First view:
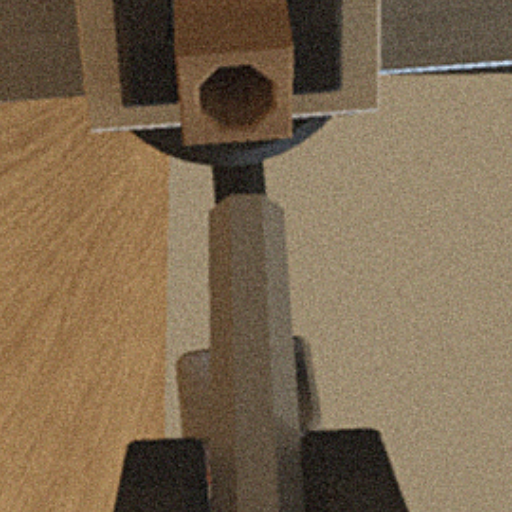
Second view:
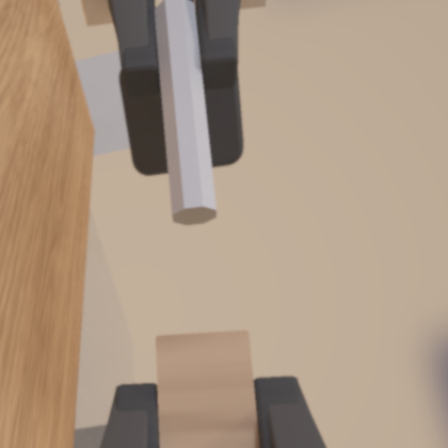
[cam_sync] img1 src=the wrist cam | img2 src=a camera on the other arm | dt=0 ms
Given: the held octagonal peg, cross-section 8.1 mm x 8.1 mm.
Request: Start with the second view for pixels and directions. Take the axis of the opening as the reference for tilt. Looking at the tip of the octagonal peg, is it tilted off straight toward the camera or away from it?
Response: Away
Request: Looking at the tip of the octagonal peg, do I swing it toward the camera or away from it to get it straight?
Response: Toward
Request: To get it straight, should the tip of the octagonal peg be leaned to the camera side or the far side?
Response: Lean it 4° to the camera side.
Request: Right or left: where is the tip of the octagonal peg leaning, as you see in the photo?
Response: right
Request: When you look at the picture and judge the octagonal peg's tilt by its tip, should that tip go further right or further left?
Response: The tip should go further left.
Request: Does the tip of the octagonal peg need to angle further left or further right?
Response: Further left
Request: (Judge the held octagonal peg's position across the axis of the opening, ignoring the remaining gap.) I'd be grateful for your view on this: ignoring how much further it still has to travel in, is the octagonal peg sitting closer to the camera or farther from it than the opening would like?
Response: farther
